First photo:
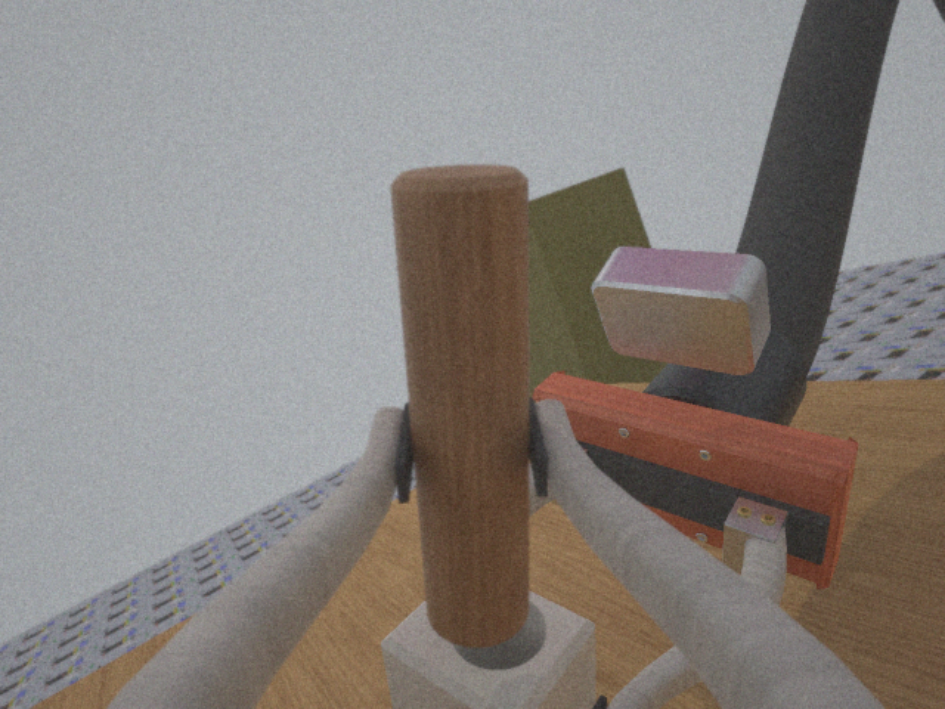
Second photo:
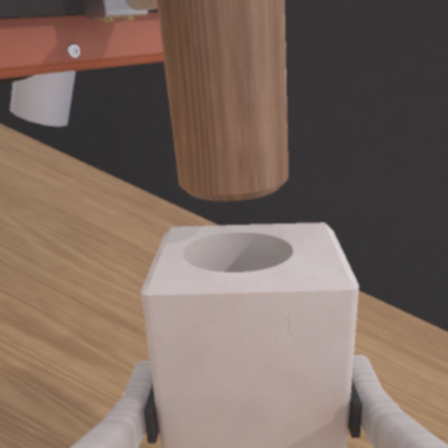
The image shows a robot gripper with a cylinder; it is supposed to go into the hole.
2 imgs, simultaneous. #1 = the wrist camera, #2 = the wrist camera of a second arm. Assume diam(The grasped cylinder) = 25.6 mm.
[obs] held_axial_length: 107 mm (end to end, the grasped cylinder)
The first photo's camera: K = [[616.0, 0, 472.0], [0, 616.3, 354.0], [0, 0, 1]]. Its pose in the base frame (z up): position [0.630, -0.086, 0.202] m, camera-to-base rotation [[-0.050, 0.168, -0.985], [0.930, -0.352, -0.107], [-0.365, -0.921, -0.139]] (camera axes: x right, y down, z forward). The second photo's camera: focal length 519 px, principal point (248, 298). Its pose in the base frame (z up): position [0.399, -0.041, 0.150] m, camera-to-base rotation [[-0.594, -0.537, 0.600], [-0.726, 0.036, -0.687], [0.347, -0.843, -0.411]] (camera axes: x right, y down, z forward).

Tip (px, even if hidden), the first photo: (477, 611)
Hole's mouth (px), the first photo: (498, 628)
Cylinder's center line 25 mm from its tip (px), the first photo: (474, 530)
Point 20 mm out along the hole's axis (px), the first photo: (493, 570)
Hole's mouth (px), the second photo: (238, 250)
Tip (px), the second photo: (234, 187)
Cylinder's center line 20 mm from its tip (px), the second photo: (227, 97)
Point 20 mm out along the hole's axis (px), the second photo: (234, 164)
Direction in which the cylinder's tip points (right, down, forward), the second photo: [0.06, 0.88, 0.47]
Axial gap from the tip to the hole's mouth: 13.0 mm
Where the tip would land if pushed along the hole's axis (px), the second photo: (236, 239)
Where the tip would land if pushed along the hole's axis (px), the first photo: (481, 649)

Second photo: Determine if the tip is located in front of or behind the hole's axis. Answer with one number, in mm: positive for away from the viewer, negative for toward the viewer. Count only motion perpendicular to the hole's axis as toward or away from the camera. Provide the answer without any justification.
7.9

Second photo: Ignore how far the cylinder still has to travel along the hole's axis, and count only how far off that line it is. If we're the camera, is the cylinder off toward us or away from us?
away from us

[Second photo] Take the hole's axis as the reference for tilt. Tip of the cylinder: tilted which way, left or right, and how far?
2.0° to the right

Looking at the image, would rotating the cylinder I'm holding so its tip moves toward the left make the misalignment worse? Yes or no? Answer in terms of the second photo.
No

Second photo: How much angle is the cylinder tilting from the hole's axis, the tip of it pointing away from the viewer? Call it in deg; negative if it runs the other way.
1.6
